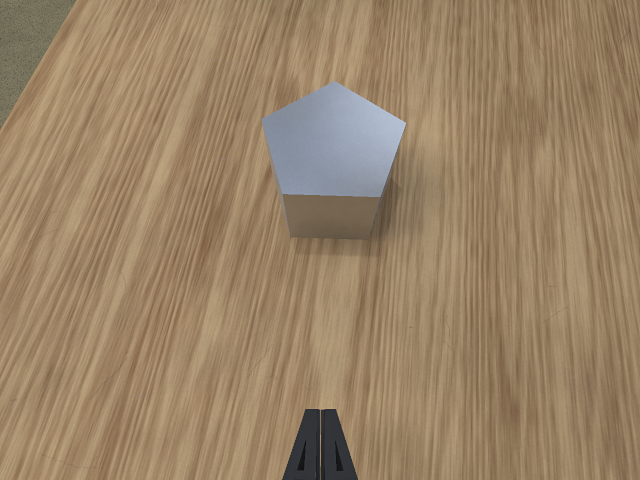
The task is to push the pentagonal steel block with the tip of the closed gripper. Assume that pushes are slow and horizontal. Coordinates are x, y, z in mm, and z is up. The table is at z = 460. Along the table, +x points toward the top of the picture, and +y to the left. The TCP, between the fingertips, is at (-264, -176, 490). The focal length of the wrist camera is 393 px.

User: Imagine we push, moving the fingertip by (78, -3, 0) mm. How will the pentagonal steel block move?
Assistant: It slides along with almost no turn.

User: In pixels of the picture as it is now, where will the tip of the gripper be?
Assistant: (328, 188)

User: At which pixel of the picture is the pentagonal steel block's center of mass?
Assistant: (331, 168)

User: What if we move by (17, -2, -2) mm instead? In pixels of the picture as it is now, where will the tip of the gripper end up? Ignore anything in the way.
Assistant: (326, 357)
